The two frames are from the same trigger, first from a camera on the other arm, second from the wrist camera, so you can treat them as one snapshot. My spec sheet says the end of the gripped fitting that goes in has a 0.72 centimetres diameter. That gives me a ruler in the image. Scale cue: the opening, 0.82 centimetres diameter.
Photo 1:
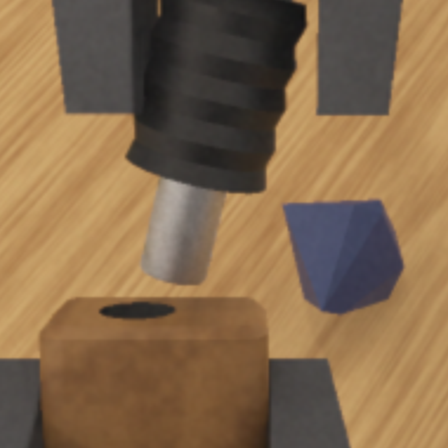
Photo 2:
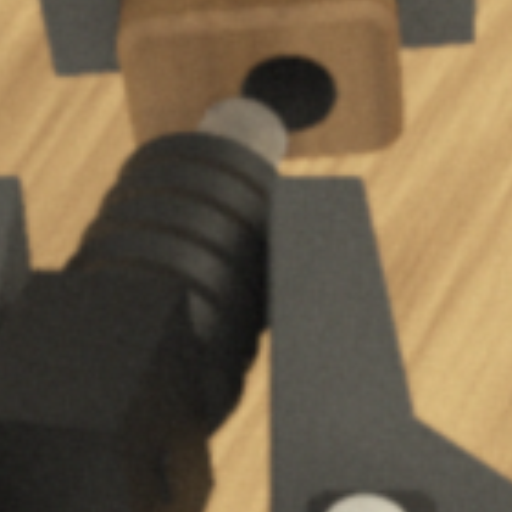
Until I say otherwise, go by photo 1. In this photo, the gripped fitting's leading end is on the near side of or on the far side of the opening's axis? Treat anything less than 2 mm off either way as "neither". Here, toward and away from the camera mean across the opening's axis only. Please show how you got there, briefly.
Photo 1: tip at (172, 273), opening at (137, 310)
Photo 2: tip at (245, 134), opening at (288, 94)
Let g be the gap along the axis, d the offset away from photo 1's camera, and s the offset to the right in photo 1
s ≈ 3.8 mm
In photo 1 it looks 3.8 mm out along the axis: 0.98 g + 0.22 d = 3.8
In photo 2 it looks 3.2 mm out along the axis: 0.6 g + 0.79 d + 0.13 s = 3.2
Solving: g = 3.7 mm, d = 0.6 mm
Answer: neither

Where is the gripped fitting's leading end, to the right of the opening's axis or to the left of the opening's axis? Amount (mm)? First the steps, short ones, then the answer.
Tip at (172, 273), opening at (137, 310)
Gap along the axis ≈ 3.8 mm
Pushed straight in, it lands at (173, 308)
Its miss has a component of 35.4 px right
Scale that way ≈ 9.37 px/mm
Offset = 35.4 / 9.37 = 3.8 mm
Answer: Right, 3.8 mm

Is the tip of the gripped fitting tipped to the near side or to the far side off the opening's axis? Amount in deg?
Far side, 7°
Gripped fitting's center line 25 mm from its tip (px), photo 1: (226, 39)
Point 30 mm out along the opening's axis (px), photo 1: (131, 20)
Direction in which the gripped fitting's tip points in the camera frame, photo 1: [-0.23, 0.93, 0.29]
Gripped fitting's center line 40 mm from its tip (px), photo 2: (76, 487)
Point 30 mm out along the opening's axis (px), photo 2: (293, 358)
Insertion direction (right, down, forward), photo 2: [-0.01, -0.59, 0.81]
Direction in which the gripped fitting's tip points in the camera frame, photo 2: [0.23, -0.50, 0.83]
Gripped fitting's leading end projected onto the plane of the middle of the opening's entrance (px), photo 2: (245, 106)

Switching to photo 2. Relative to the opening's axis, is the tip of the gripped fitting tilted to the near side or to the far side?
Far side

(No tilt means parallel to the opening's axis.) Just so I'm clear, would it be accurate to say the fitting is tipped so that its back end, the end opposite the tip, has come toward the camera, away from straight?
Yes
